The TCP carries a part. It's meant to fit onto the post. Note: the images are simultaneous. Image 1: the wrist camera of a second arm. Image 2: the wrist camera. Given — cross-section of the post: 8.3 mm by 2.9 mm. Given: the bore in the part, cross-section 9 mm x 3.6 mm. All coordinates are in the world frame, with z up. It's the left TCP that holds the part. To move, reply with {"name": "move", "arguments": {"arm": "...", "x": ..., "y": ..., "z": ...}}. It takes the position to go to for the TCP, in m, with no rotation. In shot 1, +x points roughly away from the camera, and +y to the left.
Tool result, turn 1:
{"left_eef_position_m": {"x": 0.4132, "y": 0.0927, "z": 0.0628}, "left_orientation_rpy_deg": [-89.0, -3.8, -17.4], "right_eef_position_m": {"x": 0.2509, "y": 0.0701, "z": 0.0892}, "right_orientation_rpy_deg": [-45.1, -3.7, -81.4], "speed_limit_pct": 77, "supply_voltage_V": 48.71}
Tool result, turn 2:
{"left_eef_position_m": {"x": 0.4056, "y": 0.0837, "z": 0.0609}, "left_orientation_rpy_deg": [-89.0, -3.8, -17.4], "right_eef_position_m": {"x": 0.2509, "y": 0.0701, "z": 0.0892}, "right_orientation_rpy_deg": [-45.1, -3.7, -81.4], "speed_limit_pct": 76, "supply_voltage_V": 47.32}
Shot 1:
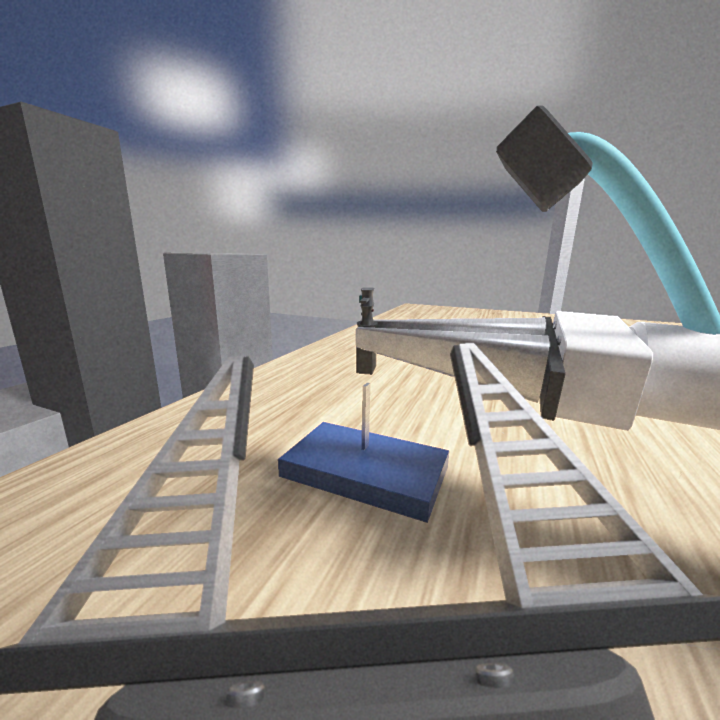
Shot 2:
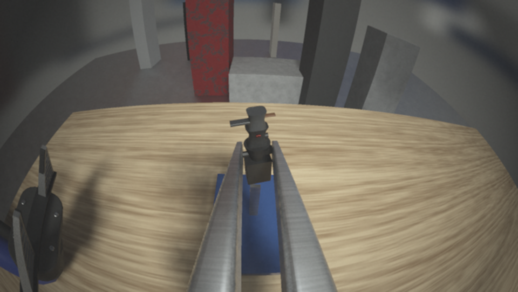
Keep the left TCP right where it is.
{"name": "move", "arguments": {"arm": "left", "x": 0.4056, "y": 0.0837, "z": 0.0609}}
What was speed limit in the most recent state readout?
76%
